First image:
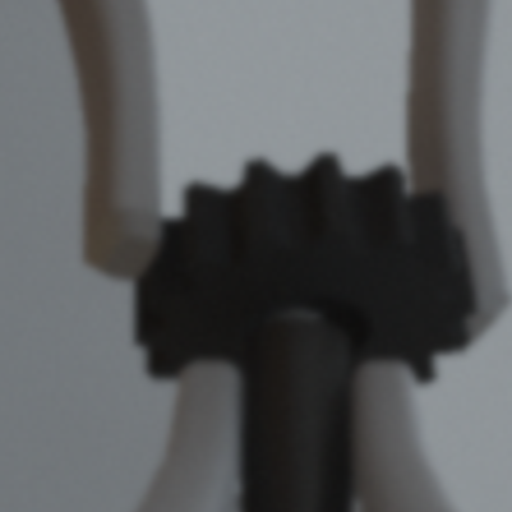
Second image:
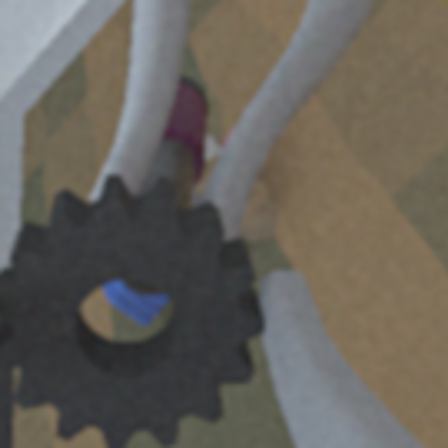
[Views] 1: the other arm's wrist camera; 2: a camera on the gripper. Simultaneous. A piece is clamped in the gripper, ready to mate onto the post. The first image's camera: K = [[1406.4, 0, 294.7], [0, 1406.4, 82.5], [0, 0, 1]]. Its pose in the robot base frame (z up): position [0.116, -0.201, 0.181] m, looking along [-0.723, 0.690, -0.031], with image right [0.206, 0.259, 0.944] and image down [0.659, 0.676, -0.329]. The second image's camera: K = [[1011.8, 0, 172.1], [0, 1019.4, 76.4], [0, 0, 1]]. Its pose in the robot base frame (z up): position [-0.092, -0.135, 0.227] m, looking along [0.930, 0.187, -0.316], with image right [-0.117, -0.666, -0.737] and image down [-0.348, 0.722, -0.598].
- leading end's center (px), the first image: [306, 334]
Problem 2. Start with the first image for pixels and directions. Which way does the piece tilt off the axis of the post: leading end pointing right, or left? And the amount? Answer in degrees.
4° right
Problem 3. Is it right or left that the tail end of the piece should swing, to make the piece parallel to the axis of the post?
right
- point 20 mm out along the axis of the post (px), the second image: [138, 332]
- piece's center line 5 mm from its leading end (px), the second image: [127, 313]
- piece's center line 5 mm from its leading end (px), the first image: [302, 294]
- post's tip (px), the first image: [296, 331]
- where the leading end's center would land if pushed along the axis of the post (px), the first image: [306, 356]
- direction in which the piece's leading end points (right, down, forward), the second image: [-0.04, -0.22, 0.97]
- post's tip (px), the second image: [149, 266]
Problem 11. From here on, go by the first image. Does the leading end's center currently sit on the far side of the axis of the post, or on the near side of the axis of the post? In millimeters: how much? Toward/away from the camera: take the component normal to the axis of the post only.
4 mm to the far side
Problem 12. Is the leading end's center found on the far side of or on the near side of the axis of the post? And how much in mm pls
4 mm to the far side
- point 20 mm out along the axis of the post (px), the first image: [296, 179]
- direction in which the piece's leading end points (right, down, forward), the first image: [0.08, 0.73, -0.68]
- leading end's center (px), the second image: [127, 296]
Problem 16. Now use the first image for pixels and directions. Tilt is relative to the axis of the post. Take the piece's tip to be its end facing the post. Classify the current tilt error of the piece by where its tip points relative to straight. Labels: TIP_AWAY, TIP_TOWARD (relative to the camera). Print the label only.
TIP_AWAY
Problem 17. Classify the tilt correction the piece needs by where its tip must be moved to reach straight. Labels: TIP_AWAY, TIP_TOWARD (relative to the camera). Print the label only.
TIP_TOWARD
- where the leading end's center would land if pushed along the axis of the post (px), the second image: [129, 288]
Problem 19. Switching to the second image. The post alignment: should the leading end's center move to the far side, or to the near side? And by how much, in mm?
4 mm to the near side
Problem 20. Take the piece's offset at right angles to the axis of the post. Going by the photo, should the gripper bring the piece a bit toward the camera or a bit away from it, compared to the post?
A bit toward the camera, 4 mm.
